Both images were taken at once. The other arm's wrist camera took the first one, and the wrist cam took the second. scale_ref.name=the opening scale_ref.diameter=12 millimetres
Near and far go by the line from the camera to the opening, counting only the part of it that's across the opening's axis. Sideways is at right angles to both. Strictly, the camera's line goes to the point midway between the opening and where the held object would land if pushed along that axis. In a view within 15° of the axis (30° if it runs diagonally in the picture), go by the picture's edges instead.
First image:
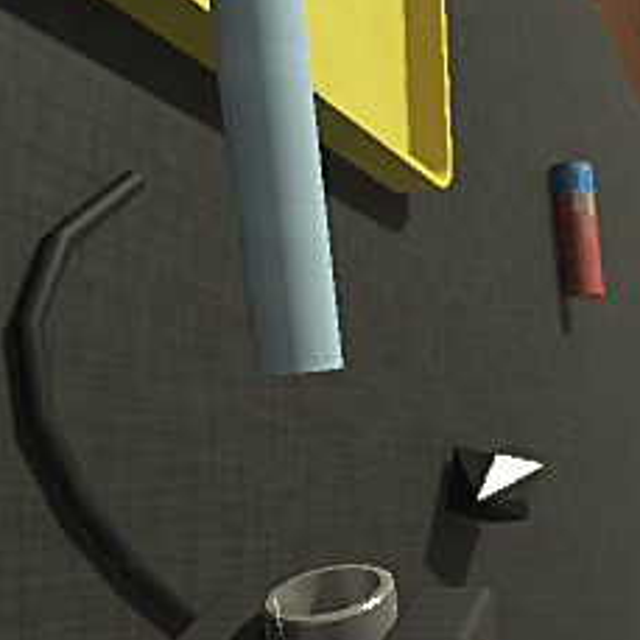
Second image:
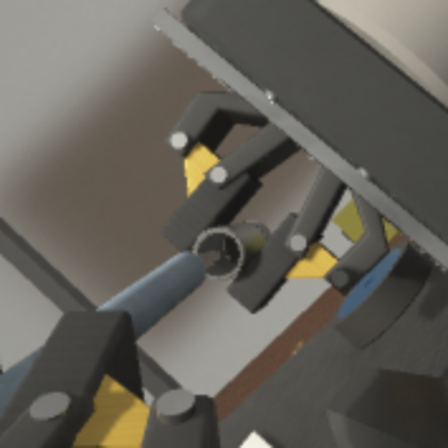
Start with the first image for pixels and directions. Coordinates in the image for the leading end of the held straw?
[299, 370]
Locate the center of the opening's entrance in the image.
[329, 590]
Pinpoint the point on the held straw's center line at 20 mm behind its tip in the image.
[279, 197]
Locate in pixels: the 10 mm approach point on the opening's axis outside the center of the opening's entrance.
[318, 515]
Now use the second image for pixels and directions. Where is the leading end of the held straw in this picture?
[187, 271]
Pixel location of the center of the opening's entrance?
[218, 254]
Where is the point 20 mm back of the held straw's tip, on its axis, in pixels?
[155, 295]
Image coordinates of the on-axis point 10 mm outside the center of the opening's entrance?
[209, 257]
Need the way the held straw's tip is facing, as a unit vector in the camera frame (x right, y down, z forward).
[0.12, -0.06, 0.99]
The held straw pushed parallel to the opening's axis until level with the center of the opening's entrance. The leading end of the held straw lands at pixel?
[216, 259]
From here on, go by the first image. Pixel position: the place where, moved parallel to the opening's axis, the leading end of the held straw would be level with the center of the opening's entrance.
[330, 584]
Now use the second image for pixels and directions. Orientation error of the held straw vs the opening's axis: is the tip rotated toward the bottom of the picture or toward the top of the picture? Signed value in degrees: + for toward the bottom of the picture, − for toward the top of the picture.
-8.5
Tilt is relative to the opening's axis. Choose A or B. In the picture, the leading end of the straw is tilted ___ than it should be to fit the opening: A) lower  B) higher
B
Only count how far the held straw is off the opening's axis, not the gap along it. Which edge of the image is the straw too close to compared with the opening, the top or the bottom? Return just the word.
bottom
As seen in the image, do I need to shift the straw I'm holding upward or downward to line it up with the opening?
upward
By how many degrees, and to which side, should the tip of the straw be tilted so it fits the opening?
3.2° to the left
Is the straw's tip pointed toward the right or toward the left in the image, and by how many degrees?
Toward the right, 3.2°
